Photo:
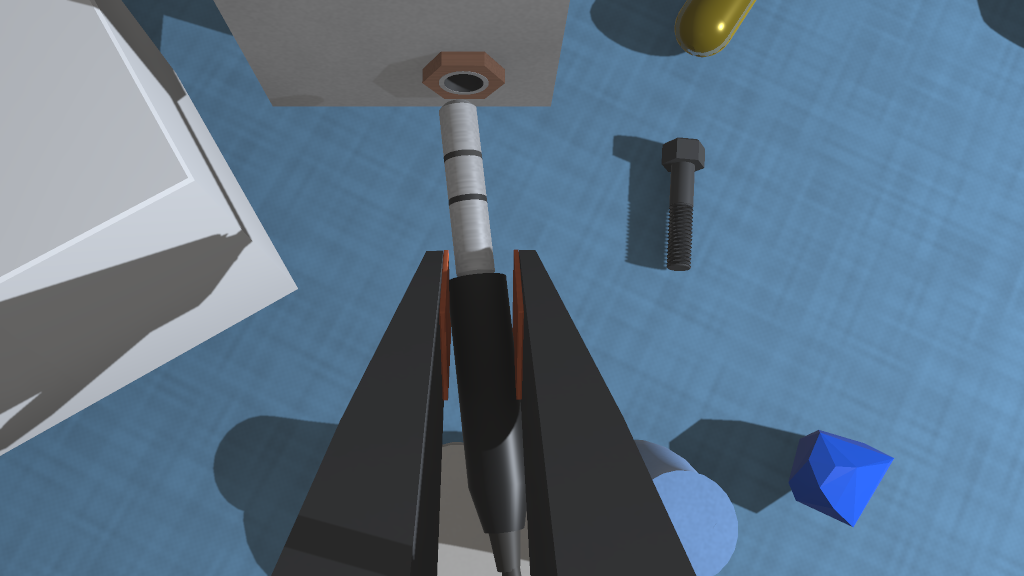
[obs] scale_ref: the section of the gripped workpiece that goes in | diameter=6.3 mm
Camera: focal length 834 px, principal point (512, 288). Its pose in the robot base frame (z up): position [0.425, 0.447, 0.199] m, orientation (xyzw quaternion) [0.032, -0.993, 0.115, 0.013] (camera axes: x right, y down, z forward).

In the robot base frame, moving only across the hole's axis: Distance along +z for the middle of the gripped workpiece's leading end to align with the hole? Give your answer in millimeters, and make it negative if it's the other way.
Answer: -2.2
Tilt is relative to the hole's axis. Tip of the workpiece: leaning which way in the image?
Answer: Left
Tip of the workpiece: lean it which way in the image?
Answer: Right
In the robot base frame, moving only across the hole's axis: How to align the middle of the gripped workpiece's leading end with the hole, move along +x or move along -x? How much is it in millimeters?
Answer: -x, 1.1 mm
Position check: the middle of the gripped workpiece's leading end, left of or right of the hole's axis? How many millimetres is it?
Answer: left, 1.2 mm
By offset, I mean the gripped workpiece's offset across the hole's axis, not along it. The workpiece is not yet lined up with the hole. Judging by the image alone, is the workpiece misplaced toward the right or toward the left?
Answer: Toward the left
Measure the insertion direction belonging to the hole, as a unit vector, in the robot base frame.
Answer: [0.08, -1.00, 0.00]
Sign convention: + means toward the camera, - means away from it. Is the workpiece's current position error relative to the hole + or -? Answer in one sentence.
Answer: The error is +.
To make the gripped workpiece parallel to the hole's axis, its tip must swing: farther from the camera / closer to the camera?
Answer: farther
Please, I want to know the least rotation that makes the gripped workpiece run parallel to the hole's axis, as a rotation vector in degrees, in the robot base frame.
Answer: [4, 0, -6]
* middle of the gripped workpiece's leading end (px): (457, 104)
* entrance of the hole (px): (463, 83)
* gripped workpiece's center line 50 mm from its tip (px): (490, 402)
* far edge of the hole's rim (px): (463, 92)
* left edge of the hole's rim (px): (443, 82)
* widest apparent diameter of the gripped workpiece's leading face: 26 px
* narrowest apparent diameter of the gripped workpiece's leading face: 10 px
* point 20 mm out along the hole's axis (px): (464, 193)
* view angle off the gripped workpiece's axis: 68°
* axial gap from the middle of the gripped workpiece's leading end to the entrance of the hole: 5.1 mm
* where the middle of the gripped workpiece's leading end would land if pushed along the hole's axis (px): (456, 77)
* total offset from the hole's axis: 2.4 mm
